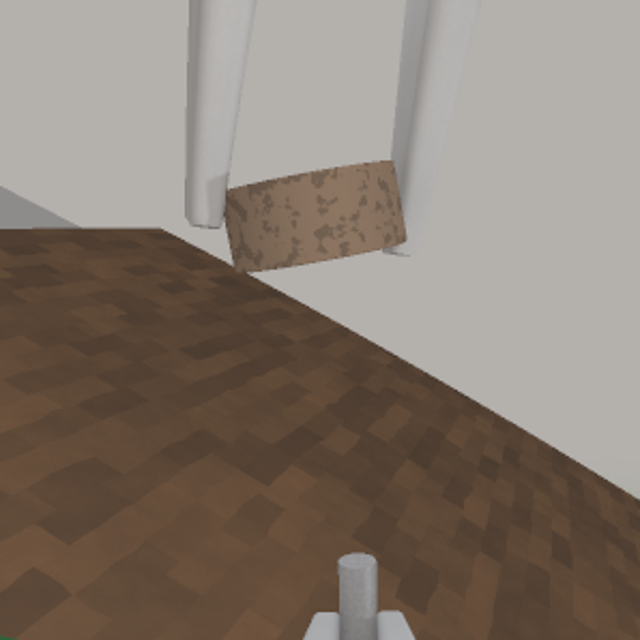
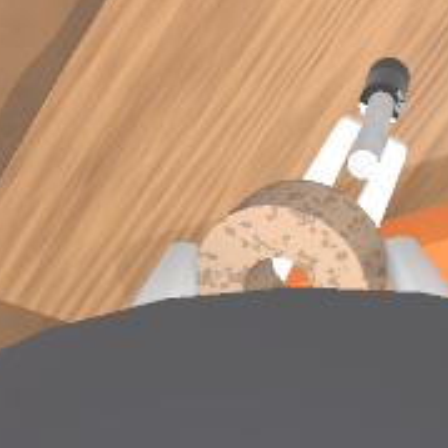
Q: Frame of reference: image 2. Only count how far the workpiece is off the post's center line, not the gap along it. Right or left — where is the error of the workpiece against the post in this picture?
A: Left

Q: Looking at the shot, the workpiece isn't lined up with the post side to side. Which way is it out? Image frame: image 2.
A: Left

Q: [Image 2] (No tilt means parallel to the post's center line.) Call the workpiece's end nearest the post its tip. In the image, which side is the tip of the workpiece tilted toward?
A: Right

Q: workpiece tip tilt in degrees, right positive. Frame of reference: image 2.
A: 9

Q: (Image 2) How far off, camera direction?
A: 2.0 mm too close to the camera.
